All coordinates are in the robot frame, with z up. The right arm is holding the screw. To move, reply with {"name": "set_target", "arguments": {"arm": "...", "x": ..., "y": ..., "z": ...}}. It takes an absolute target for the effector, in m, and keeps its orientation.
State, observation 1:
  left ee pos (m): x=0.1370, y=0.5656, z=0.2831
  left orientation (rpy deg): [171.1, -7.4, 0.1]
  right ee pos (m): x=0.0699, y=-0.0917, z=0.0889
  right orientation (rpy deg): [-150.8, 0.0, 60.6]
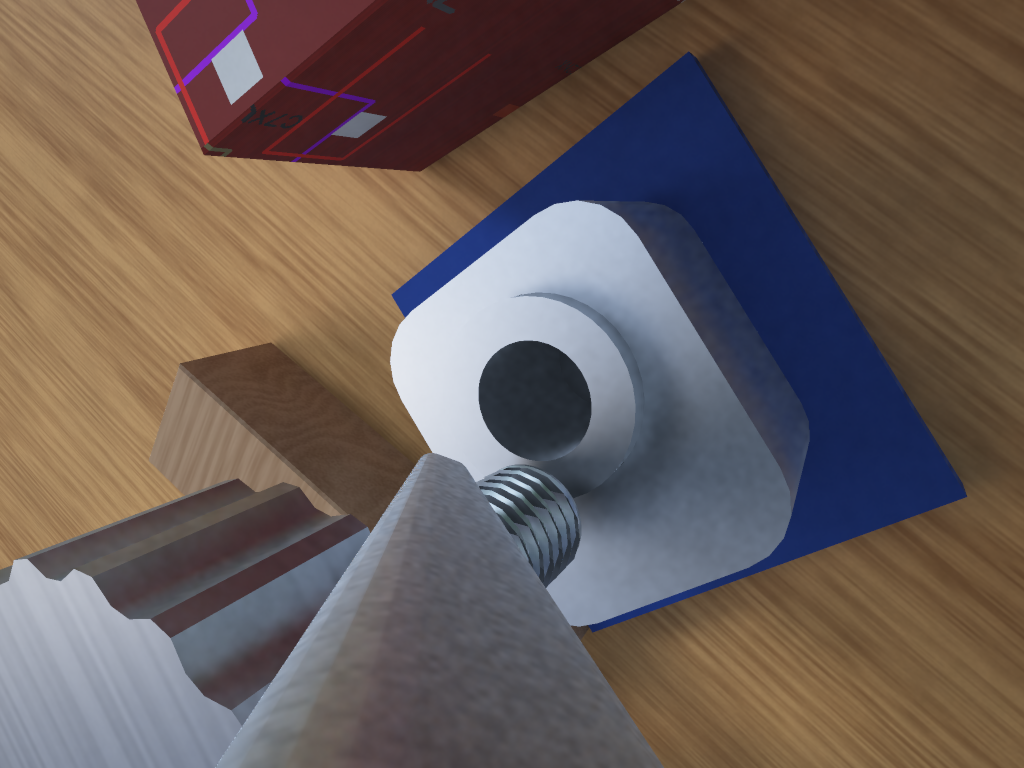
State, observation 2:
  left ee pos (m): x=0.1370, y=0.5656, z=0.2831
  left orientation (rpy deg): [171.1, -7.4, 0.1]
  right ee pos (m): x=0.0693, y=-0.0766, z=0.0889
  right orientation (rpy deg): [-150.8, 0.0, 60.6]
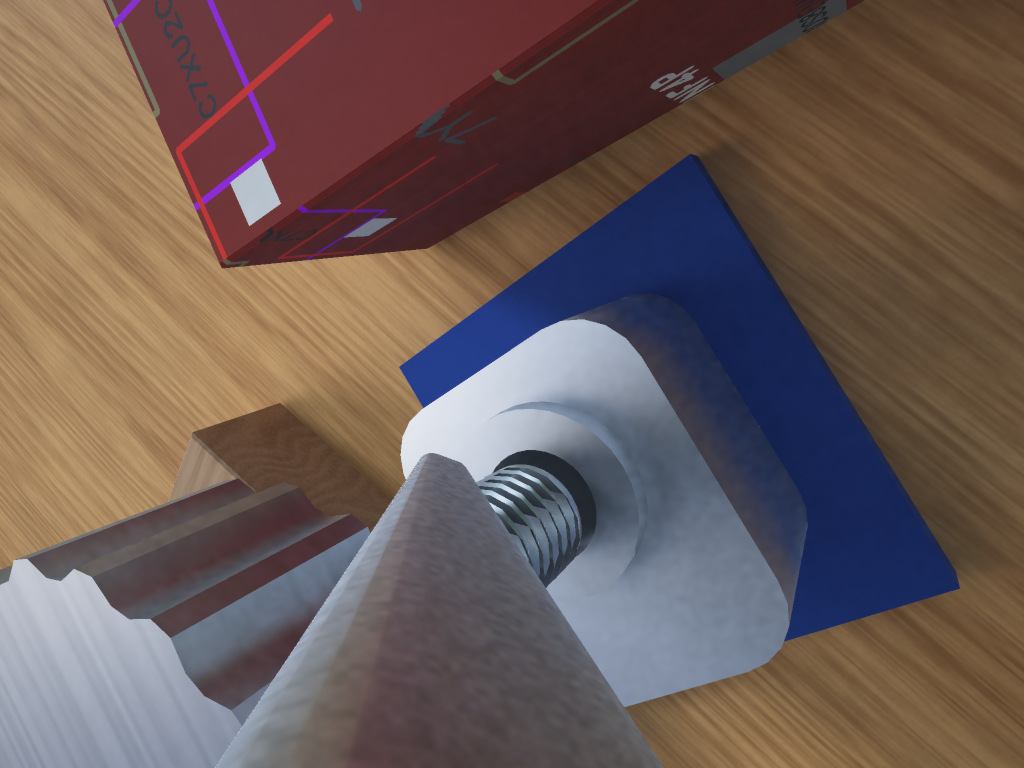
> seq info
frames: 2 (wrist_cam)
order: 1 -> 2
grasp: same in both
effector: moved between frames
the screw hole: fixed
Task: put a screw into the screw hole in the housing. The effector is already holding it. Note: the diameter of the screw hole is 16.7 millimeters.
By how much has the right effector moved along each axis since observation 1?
x=-0.0006, y=0.0151, z=0.0000
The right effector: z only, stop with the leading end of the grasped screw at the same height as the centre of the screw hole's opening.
{"name": "set_target", "arguments": {"arm": "right", "x": 0.0693, "y": -0.0766, "z": 0.0853}}
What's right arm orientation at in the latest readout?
[-150.8, 0.0, 60.6]
